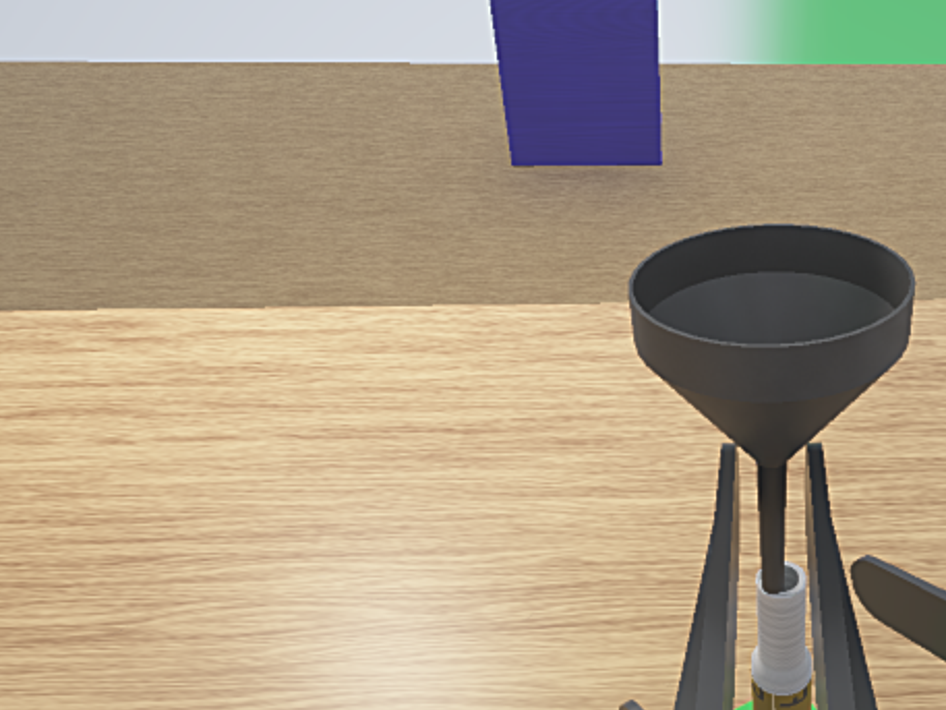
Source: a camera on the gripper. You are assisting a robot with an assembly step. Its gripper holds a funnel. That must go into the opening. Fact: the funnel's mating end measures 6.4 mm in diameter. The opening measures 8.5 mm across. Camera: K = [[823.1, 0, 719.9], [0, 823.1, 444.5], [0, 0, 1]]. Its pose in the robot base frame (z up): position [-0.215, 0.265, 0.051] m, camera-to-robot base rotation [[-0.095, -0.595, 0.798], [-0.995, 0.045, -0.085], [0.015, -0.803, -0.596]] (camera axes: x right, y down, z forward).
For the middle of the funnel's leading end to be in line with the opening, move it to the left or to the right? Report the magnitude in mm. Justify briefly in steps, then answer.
Tip at [772, 586], opening at [781, 578]
Gap along the axis ≈ 0.3 mm
Pushed straight in, it lands at [772, 587]
Its miss has a component of 8.5 px to the left
Scale that way ≈ 4.32 px/mm
Offset = 8.5 / 4.32 = 2.0 mm
Answer: Right, 2.0 mm

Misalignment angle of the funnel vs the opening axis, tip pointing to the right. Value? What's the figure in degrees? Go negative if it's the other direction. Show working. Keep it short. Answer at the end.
Tip at [772, 586]
50 mm back along its center line: [771, 404]
If it were straight, that would be at [770, 411]
The difference has a component of 0.8 px to the right
At about 5.17 px/mm, that's 0.8 / 5.17 = 0.2 mm
Its rear end leans asin(0.2 / 50) = 0° that way
Answer: 0

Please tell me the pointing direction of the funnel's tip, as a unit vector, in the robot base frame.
[-0.01, -0.06, -1.00]

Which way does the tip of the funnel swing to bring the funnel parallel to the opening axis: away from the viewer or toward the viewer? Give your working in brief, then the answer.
If it were straight, the funnel would be seen about 42° from end-on
It's seen about 44° from end-on
Its rear end leans 44 - 42 = 2° away from the viewer, so its tip points toward the viewer
Answer: Away

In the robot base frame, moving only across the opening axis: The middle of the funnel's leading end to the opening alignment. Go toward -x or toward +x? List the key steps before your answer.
Move to the right ≈ 2.0 mm, along [-0.14, -0.99, 0.06]
Move away from the viewer ≈ 2.8 mm, along [0.99, -0.14, 0.04]
x: 2.0 × -0.14 + 2.8 × 0.99 = 2.5 mm
Answer: +x

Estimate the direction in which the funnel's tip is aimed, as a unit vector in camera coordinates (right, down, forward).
[0.04, 0.81, 0.59]

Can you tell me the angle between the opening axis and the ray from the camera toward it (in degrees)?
42 degrees

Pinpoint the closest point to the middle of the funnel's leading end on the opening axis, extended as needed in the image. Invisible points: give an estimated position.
[781, 577]
